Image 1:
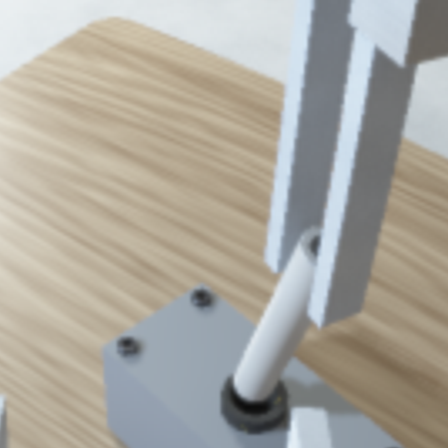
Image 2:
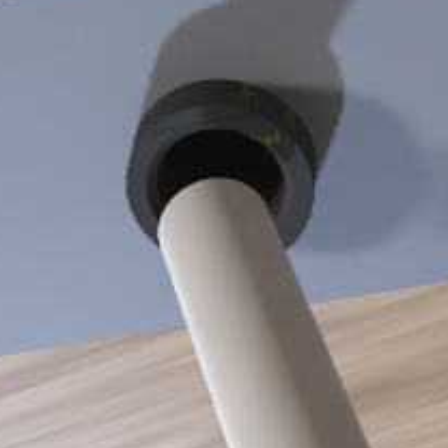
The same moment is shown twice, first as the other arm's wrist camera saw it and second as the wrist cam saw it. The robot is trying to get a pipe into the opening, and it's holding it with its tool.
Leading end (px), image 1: (253, 382)
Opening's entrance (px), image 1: (254, 394)
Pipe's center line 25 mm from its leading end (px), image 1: (275, 342)
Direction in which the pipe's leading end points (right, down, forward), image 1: [-0.15, 0.40, 0.90]
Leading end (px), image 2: (214, 228)
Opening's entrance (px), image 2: (220, 190)
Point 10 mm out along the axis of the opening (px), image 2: (211, 241)
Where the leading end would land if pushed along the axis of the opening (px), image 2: (219, 197)
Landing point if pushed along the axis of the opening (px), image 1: (252, 395)
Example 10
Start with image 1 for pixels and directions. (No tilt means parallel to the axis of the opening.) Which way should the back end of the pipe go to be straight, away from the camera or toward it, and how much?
Away from the camera, 13 degrees.
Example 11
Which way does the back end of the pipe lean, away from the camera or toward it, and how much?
Toward the camera, 13 degrees.
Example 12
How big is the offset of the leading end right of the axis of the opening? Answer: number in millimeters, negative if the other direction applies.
-1
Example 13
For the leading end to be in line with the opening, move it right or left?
Right
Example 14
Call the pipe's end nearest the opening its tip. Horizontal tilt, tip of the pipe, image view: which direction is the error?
Left
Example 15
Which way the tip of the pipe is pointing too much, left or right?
It points too much to the left.
